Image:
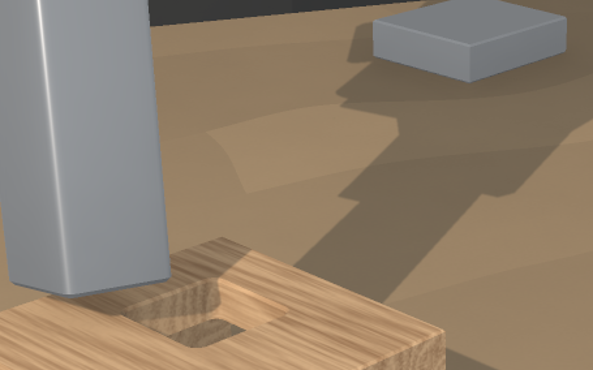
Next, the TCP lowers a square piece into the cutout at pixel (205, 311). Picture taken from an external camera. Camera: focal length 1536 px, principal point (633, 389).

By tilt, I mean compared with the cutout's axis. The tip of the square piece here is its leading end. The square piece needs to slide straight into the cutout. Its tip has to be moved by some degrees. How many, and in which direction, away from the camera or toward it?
13 degrees, away from the camera.

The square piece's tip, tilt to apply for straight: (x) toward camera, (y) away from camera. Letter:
y

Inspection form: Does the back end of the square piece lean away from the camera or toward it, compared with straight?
The back end leans 13° away from the camera.

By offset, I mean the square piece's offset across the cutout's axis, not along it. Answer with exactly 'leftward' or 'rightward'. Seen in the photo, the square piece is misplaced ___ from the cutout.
leftward
